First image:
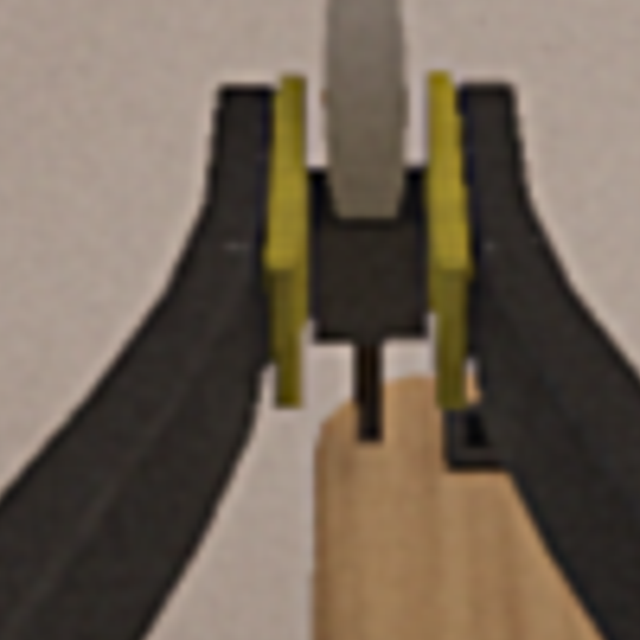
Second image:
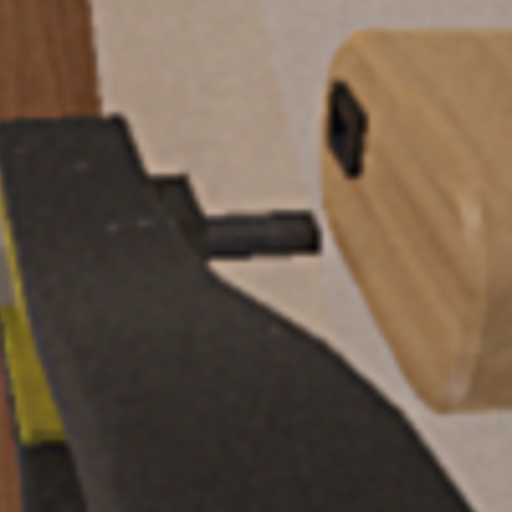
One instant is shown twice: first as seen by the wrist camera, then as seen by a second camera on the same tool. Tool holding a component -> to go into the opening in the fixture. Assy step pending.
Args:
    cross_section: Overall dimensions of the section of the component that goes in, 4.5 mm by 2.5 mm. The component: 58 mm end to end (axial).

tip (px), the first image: [369, 428]
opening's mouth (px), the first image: [482, 430]
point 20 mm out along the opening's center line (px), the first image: [496, 223]
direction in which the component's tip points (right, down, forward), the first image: [0.02, 0.87, 0.49]
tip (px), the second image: [316, 231]
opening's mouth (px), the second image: [339, 129]
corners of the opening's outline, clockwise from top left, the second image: [333, 102], [348, 125], [344, 157], [330, 133]
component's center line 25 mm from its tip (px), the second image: [50, 247]
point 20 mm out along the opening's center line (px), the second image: [125, 133]
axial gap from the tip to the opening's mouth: 1.7 mm
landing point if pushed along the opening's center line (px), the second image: [334, 231]
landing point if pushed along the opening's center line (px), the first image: [369, 445]
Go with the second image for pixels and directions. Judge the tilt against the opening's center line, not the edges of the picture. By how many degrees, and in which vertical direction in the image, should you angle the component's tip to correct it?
2° down
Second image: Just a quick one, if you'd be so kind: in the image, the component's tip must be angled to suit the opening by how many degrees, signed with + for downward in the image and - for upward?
+2°
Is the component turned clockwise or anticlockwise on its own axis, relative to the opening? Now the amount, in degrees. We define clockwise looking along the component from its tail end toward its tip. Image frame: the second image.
Can't tell exactly from this view: probably between 33 degrees clockwise and 5 degrees anticlockwise. I'd look again from closer, or from another side.
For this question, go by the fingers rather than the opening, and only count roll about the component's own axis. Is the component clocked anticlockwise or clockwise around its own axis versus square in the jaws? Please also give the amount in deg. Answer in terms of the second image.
Hard to tell from this view: probably between 21 degrees clockwise and 16 degrees anticlockwise. A closer look or another angle would help.
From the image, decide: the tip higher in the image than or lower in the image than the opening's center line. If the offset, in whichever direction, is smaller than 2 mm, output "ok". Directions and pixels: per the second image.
lower
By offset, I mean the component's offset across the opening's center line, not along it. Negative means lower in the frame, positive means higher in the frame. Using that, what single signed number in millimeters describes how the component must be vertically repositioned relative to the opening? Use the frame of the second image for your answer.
+9.3 mm
